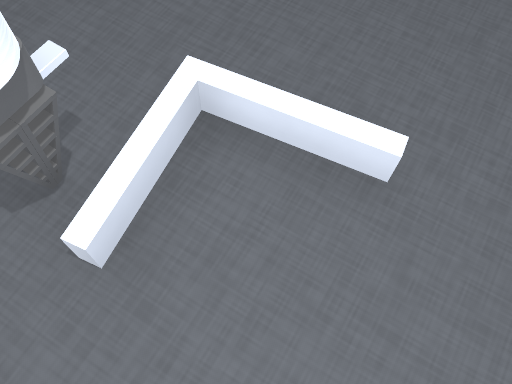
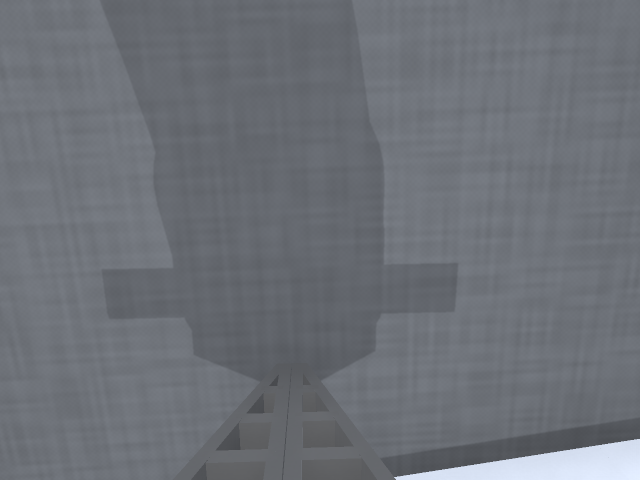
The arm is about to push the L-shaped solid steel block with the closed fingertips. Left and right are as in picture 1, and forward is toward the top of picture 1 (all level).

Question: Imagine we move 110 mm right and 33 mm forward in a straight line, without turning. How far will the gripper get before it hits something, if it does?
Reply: About 43 mm
